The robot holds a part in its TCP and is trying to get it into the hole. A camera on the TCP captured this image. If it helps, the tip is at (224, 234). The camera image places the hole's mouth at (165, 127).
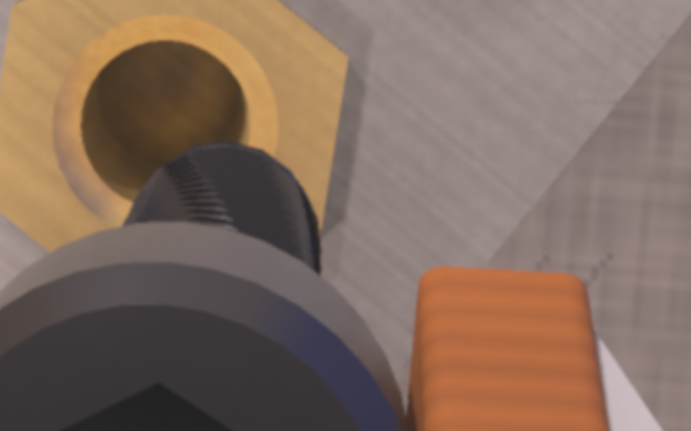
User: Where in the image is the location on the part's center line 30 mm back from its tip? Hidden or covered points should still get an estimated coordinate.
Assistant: (191, 372)

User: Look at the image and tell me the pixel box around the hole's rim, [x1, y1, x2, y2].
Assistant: [79, 41, 251, 213]

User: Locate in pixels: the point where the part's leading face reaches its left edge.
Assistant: (132, 233)

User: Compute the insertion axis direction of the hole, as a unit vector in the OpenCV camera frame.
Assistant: [0.00, -0.03, 1.00]

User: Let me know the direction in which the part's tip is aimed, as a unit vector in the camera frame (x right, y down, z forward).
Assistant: [0.07, -0.07, 1.00]

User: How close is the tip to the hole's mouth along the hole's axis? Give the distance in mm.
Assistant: Hard to tell from nearly end-on: about 20 to 34 mm. A side view would settle it.

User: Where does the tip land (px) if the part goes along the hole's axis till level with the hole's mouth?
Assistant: (217, 182)

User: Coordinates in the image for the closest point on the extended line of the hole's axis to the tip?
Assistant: (161, 168)

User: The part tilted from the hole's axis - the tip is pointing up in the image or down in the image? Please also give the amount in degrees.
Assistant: up, 2 degrees

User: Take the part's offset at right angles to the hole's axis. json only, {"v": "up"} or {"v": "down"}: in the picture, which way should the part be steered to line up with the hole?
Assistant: {"v": "up"}

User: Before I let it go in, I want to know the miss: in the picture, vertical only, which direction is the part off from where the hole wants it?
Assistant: Down

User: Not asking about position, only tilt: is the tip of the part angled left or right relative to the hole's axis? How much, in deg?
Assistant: right, 4 degrees

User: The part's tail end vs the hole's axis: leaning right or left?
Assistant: left

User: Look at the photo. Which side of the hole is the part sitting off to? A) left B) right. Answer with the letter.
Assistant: B

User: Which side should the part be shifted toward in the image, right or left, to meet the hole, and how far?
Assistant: Left, 3.9 mm
